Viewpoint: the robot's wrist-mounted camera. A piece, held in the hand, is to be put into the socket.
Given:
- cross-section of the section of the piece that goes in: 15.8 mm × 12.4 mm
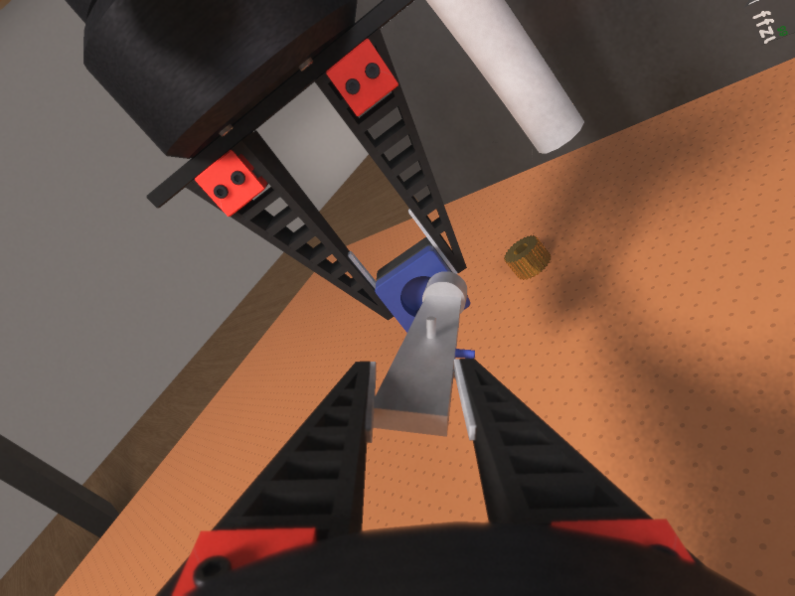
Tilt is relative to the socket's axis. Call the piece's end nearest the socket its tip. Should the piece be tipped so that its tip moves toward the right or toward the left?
Its tip should move toward the left.
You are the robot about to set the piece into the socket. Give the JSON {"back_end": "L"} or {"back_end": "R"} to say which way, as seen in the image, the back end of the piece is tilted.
{"back_end": "L"}
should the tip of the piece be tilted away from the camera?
yes
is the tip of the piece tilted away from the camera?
no
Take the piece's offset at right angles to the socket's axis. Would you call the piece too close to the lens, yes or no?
Yes
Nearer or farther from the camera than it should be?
nearer
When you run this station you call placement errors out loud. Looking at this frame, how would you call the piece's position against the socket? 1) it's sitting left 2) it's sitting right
2
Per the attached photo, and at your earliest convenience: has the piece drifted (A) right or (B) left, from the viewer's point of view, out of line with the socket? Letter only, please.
A
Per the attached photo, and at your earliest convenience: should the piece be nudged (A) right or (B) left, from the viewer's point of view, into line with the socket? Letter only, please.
B
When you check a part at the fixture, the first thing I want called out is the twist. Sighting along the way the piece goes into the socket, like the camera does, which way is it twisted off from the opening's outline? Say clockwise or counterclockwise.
clockwise
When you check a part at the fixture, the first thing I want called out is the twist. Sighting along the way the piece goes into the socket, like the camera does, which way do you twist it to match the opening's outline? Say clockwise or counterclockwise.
counterclockwise
